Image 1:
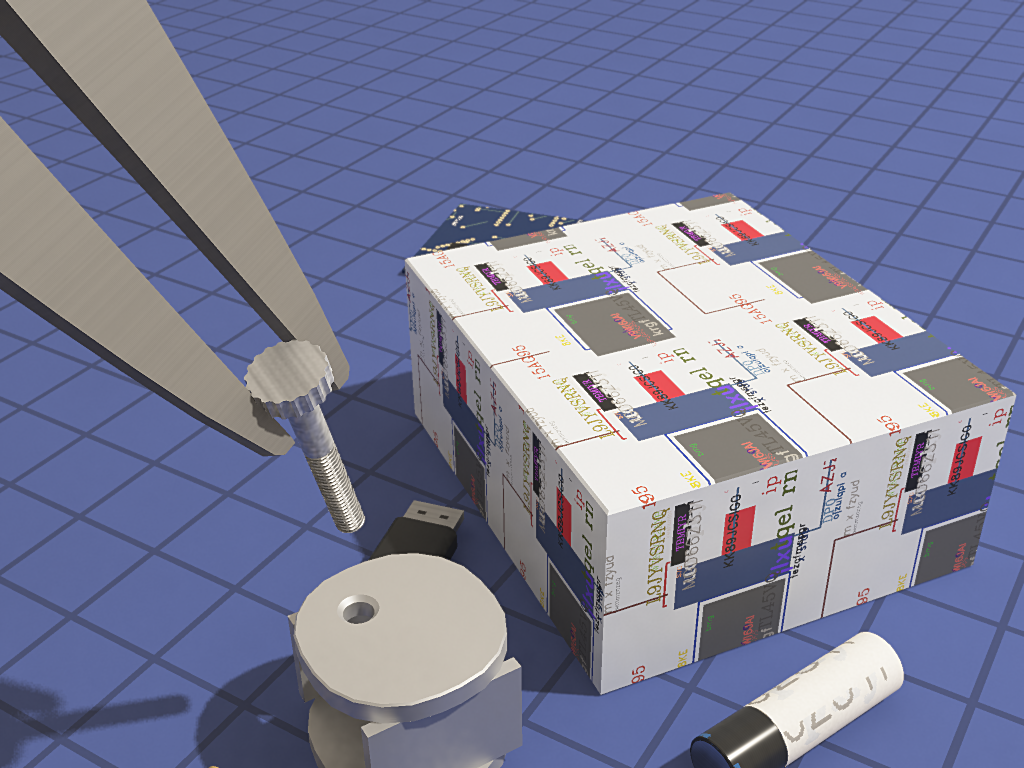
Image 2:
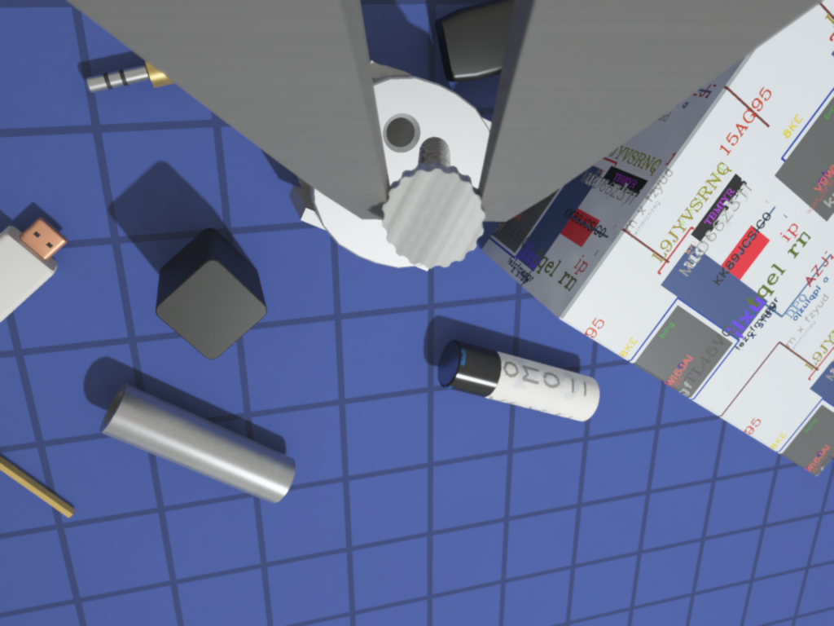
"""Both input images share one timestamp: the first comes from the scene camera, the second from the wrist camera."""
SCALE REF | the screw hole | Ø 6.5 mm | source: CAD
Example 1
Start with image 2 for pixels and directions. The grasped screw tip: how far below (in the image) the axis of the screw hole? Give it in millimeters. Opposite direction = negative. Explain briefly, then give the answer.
Tip at (434, 151), screw hole at (401, 133)
Gap along the axis ≈ 22.5 mm
Pushed straight in, it lands at (404, 132)
Its miss has a component of 0.7 px up in the image
Scale that way ≈ 4.64 px/mm
Offset = 0.7 / 4.64 = 0.2 mm
Answer: -0.2

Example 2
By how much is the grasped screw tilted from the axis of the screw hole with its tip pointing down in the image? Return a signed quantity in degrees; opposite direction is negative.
-1

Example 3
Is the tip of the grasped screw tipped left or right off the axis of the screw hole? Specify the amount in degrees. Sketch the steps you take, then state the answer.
Tip at (434, 151)
30 mm back along its center line: (433, 193)
If it were straight, that would be at (490, 187)
The difference has a component of 53.6 px left
At about 6.09 px/mm, that's 53.6 / 6.09 = 8.8 mm
Its back end leans asin(8.8 / 30) = 17° that way, so its tip points right
Answer: right, 17°
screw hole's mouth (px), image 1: (358, 609)
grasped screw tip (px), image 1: (350, 521)
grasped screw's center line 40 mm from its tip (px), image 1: (292, 386)
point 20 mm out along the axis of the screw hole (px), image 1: (349, 533)
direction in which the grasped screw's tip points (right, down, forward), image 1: [0.14, 0.65, 0.74]
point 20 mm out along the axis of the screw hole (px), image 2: (427, 150)
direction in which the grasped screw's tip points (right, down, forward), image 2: [0.03, -0.41, 0.91]
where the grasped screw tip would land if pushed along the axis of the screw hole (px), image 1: (359, 606)
